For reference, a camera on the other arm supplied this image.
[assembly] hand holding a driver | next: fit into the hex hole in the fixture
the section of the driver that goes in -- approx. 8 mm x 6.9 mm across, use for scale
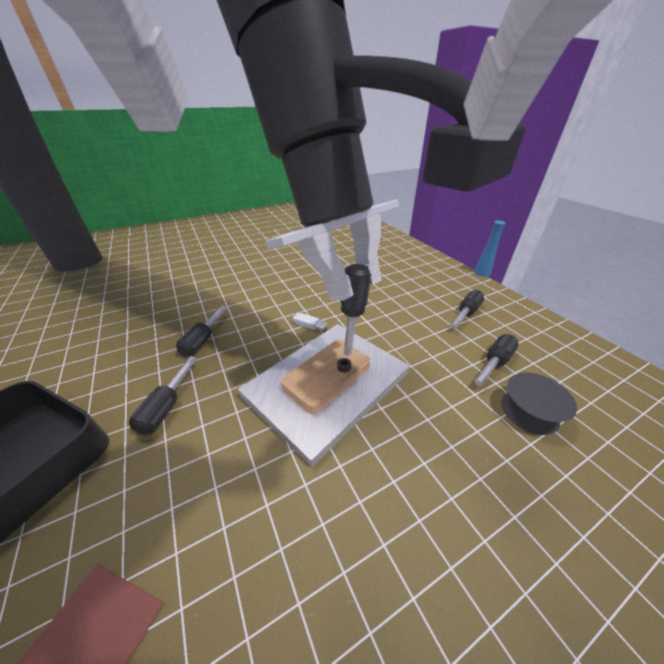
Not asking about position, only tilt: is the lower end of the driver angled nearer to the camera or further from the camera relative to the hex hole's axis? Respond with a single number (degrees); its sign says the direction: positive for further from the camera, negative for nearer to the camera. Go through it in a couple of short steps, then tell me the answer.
If it were straight, the driver would be seen about 46° from end-on
It's seen about 53° from end-on
Its top leans 53 - 46 = 7° further from the camera, so its lower end points nearer to the camera
Answer: -7
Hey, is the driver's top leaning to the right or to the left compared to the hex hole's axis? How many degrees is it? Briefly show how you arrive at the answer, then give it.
Lower end at (347, 354)
50 mm back along its center line: (352, 309)
If it were straight, that would be at (348, 312)
The difference has a component of 4.4 px to the right
At about 1.13 px/mm, that's 4.4 / 1.13 = 3.9 mm
Its top leans asin(3.9 / 50) = 4° that way, so its lower end points to the left
Answer: Right, 4°
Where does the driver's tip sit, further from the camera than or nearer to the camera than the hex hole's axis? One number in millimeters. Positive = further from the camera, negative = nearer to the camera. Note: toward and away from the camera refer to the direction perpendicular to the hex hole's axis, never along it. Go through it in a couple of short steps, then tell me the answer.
Lower end at (347, 354), hex hole at (344, 362)
Gap along the axis ≈ 9.0 mm
Pushed straight in, it lands at (347, 360)
Its miss has a component of 2.1 px further from the camera
Scale that way ≈ 0.71 px/mm
Offset = 2.1 / 0.71 = 3.0 mm
Answer: 3.0
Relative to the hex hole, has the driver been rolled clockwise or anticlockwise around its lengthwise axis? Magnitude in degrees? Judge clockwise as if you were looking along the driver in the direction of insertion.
Can't tell exactly from this view: somewhere between 14° clockwise and 27° anticlockwise. I'd look again from closer, or from another side.
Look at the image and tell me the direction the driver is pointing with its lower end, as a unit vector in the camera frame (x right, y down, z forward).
[-0.08, 0.83, 0.55]
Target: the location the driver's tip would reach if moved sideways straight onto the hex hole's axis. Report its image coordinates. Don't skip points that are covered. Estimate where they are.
(344, 356)
